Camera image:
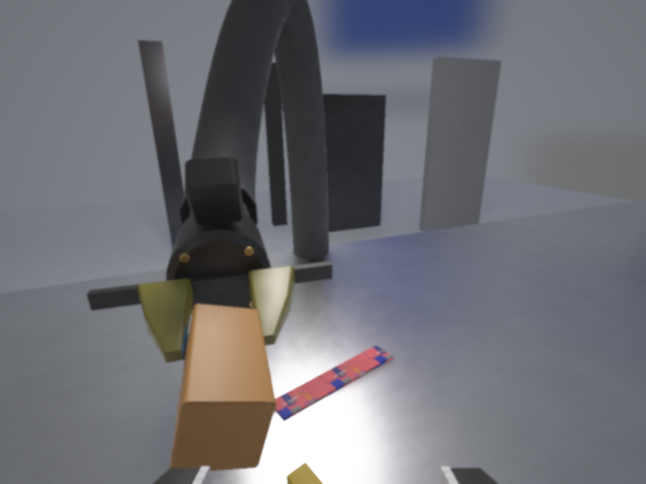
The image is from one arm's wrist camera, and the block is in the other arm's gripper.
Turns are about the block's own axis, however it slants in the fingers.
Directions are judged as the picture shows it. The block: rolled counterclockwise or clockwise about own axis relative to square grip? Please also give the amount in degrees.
Clockwise, 16.0°
